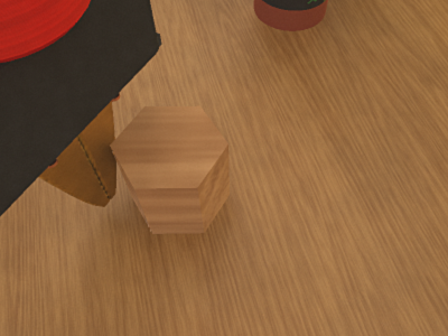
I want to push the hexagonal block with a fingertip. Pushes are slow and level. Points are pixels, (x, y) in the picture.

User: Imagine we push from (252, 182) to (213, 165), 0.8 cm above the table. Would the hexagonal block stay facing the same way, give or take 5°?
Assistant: No

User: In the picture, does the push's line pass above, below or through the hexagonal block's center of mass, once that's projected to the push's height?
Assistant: Above it

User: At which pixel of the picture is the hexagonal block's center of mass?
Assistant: (175, 172)

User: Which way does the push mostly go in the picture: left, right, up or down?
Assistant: left
